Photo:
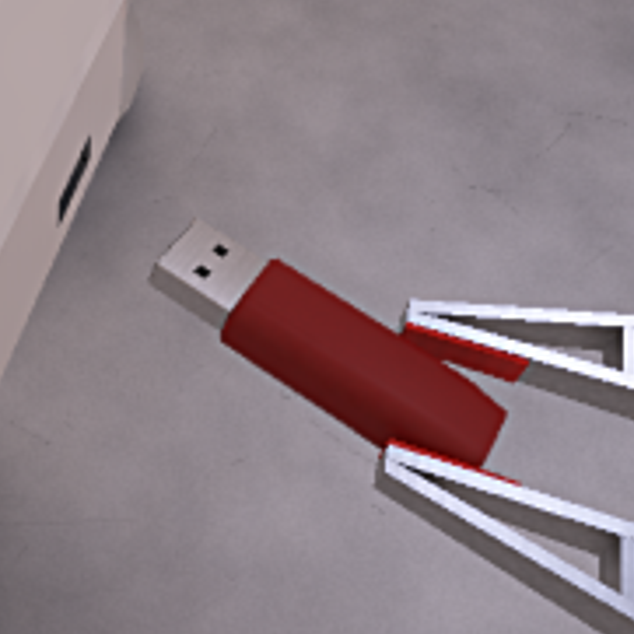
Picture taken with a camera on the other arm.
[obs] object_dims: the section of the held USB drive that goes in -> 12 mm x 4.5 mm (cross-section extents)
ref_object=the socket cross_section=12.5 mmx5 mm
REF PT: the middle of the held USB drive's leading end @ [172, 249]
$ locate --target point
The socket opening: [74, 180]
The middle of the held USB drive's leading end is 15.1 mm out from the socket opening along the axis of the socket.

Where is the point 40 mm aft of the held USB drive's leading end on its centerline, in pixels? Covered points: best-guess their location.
[436, 421]
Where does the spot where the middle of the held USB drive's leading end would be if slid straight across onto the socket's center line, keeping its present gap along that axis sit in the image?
[178, 211]
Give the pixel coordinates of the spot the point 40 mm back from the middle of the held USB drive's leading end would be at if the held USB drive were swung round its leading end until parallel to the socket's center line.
[468, 339]
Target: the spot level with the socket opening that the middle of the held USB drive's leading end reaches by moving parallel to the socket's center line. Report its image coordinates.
[71, 218]
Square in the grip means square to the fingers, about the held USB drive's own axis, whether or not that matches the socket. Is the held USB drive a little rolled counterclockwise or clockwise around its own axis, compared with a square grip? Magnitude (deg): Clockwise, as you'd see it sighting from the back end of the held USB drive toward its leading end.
Clockwise, 10°
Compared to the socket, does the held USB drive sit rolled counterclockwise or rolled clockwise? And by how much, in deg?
Clockwise, 11°
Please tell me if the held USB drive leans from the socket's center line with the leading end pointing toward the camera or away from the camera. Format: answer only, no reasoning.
Away
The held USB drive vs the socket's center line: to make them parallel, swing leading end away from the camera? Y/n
No
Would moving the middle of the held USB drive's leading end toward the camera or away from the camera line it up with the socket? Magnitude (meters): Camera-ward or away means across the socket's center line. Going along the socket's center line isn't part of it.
Unclear from this view: probably between 0.0110 m toward and 0.0000 m. A closer look or another angle would help.
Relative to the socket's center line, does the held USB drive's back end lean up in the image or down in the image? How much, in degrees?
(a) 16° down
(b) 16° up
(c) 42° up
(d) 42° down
a
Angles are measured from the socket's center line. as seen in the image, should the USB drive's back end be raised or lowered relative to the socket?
it should be raised.
